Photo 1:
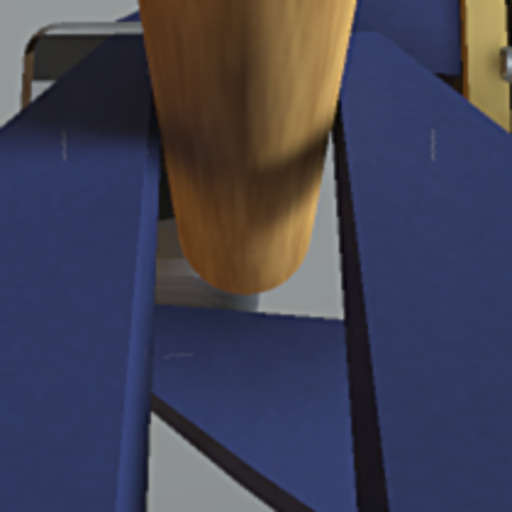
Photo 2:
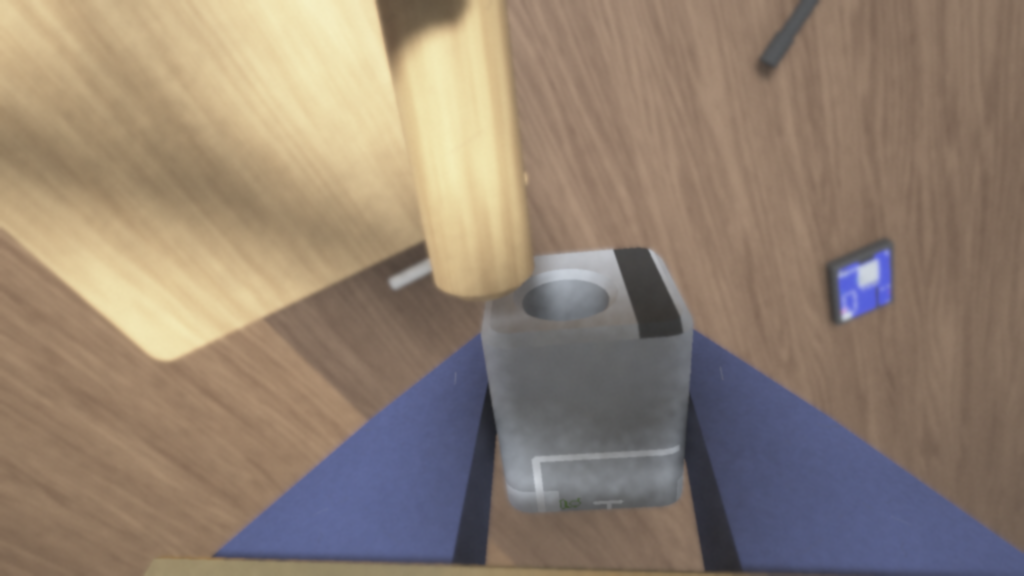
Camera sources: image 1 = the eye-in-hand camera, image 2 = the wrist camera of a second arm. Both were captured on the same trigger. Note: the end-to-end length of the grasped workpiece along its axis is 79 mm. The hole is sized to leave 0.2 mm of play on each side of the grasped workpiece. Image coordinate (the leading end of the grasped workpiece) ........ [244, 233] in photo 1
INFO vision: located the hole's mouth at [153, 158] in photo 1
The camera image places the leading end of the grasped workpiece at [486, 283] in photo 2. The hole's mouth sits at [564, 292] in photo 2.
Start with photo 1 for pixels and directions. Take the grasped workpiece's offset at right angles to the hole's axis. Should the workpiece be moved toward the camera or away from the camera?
away from the camera
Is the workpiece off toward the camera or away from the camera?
toward the camera
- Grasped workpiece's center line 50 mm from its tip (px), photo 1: [245, 39]
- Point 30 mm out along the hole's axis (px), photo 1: [130, 54]
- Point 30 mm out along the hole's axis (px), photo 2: [550, 86]
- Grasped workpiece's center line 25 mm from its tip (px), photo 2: [454, 82]
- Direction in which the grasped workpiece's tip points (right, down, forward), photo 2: [0.11, 0.87, 0.48]
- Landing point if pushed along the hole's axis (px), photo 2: [493, 333]
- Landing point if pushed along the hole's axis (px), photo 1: [244, 252]
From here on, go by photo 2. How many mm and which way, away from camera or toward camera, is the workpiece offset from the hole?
9 mm toward the camera.
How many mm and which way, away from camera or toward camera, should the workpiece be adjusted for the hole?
9 mm away from the camera.
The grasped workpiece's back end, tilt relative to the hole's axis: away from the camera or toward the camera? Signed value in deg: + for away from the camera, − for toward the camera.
0
